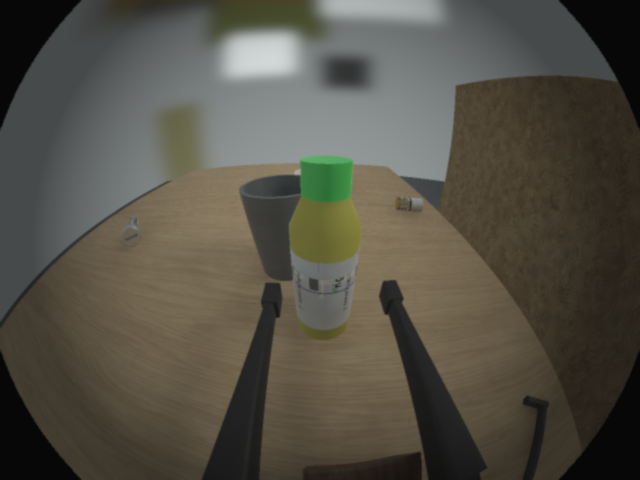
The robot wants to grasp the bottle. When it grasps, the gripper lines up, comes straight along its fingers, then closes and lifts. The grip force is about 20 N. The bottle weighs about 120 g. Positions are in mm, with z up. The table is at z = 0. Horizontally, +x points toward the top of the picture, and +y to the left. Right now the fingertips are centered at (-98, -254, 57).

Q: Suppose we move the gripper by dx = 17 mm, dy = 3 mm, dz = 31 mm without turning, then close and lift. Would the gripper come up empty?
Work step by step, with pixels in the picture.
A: Open fingertips: (275, 232) and (377, 232)
Their height above the table: 88 mm
Way in: clear.
The fingers overlap it by 17 mm from their tips.
Width at the pads: 41 mm
Once gripped, the pads press on it about 15° from head-on.
Weight: about 120 g
Center of mass: (324, 268)
The pads can hold that.
Answer: No.

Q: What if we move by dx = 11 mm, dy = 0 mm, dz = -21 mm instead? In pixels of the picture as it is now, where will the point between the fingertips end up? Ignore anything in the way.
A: (330, 300)

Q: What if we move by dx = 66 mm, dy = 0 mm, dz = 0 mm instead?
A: (328, 236)

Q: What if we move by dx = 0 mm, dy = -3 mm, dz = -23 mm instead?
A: (335, 314)

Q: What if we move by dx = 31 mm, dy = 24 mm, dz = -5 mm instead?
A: (297, 265)

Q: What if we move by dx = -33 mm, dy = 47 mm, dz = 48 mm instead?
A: (212, 256)

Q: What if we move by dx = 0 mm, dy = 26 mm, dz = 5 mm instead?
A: (289, 284)

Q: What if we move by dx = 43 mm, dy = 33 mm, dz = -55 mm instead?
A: (291, 299)

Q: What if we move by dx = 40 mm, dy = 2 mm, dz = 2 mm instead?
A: (326, 250)
